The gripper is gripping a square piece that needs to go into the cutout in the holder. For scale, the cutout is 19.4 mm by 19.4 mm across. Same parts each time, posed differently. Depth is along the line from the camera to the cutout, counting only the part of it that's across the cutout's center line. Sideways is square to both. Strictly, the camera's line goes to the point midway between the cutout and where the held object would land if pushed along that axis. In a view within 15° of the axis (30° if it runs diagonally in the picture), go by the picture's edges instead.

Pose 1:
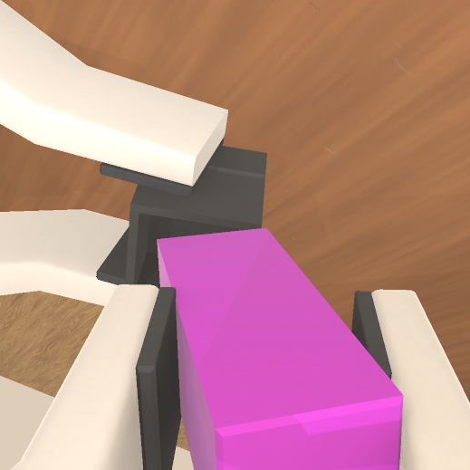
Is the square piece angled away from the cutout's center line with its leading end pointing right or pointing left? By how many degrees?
Left, 13.3 degrees
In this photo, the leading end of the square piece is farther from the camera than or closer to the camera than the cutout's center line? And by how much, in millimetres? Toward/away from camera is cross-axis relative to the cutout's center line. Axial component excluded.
Closer, 1.3 mm
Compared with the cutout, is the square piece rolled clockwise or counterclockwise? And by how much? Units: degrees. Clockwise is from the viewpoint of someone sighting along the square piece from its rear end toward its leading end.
Counterclockwise, 8.8 degrees
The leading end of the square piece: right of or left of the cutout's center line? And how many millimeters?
Right, 4.8 mm
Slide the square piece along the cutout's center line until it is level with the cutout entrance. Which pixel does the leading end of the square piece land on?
(217, 264)

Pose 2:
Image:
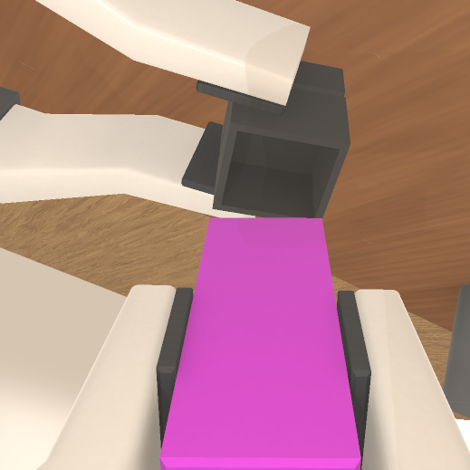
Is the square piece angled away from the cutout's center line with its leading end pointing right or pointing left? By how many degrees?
Left, 0.7 degrees
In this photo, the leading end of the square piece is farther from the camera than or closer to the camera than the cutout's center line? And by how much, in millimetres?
Farther, 0.9 mm
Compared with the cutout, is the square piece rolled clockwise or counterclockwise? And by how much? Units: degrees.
Counterclockwise, 11.9 degrees
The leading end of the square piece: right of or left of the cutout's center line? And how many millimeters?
Left, 1.7 mm
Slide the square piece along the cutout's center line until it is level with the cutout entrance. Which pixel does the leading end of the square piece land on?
(269, 181)

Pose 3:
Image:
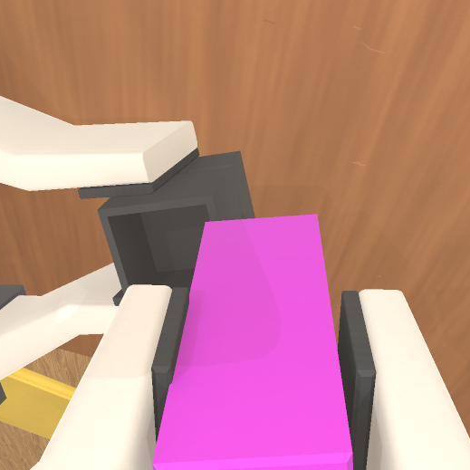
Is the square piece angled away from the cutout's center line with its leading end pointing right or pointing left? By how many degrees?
Left, 8.3 degrees
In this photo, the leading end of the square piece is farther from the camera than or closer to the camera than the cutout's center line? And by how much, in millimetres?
Closer, 11.7 mm
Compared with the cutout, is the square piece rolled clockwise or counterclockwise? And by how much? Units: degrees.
Clockwise, 6.9 degrees
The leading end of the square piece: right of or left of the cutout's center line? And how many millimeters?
Right, 16.2 mm
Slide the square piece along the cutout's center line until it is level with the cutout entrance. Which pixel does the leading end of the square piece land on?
(271, 247)

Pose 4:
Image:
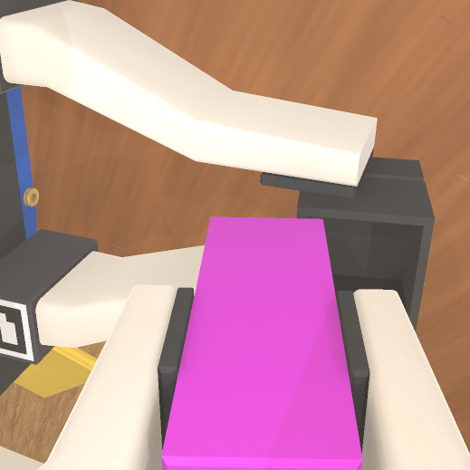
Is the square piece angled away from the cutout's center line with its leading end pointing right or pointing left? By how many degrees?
Left, 5.7 degrees
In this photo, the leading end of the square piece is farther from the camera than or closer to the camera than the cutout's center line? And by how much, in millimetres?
Closer, 0.1 mm
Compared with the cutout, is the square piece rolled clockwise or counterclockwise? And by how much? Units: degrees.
Counterclockwise, 1.3 degrees
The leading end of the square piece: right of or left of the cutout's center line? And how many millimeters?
Left, 15.9 mm
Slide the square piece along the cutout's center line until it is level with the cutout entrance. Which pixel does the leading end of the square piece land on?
(266, 261)

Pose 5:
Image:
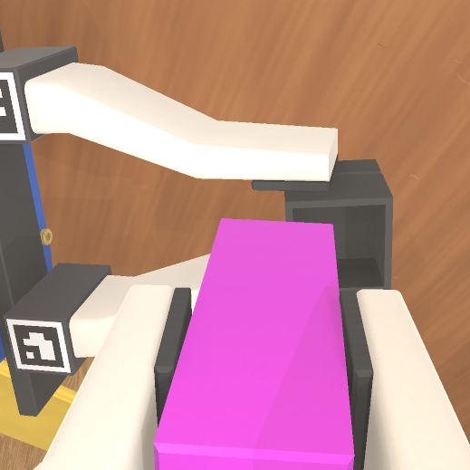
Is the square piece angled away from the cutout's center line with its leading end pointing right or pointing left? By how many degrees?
Right, 2.6 degrees
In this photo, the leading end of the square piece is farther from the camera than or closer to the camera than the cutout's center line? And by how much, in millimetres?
Closer, 10.5 mm
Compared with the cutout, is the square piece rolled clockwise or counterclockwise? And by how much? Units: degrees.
Clockwise, 4.7 degrees
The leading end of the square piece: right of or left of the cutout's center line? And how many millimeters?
Left, 12.6 mm
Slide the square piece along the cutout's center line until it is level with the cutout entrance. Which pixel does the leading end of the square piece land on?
(274, 210)

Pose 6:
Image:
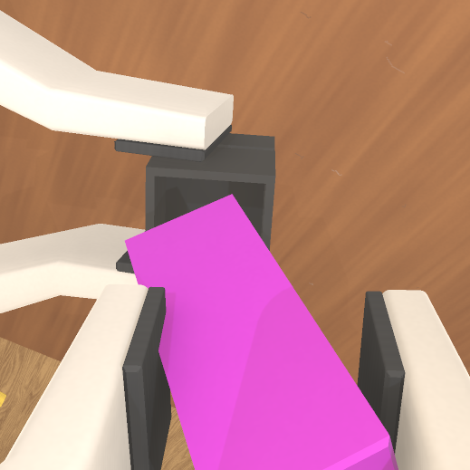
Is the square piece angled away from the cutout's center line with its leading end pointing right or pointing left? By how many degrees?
Left, 21.1 degrees
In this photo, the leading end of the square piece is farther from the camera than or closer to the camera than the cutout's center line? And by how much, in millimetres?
Farther, 1.6 mm
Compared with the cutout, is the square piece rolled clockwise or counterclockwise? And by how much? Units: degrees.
Counterclockwise, 21.4 degrees
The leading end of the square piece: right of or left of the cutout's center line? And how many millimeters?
Left, 0.9 mm
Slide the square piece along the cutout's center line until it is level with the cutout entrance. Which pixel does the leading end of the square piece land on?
(201, 237)

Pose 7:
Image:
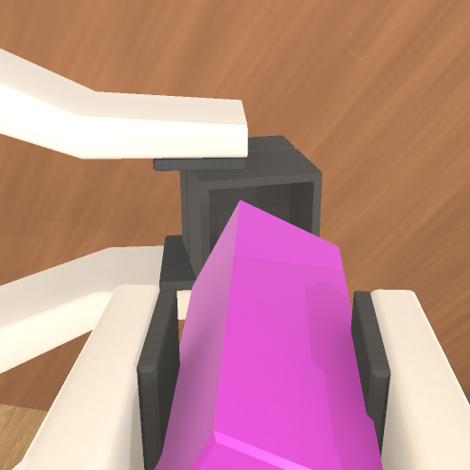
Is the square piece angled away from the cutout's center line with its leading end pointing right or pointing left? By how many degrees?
Right, 14.9 degrees
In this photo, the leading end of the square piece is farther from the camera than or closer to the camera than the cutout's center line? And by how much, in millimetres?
Farther, 0.4 mm
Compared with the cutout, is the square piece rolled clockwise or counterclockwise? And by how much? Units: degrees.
Clockwise, 26.4 degrees
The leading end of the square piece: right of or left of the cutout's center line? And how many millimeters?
Left, 2.4 mm
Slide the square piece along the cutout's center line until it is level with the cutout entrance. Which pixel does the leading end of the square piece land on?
(251, 243)

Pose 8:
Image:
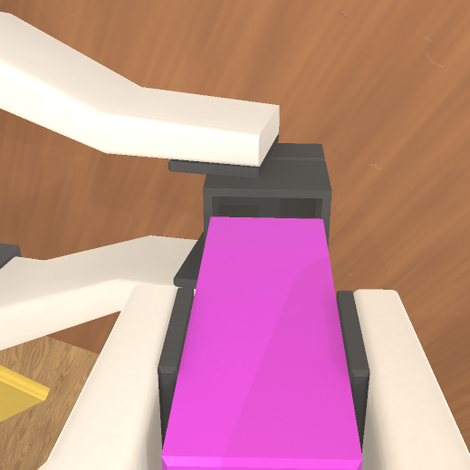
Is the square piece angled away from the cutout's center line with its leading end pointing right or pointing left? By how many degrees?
0.0 degrees
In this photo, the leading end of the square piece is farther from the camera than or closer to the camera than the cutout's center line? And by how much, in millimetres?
0.0 mm
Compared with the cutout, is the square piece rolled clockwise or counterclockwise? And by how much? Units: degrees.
0.0 degrees
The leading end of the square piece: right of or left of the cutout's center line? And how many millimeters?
0.0 mm
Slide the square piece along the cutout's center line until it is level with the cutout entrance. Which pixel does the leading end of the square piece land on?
(266, 246)
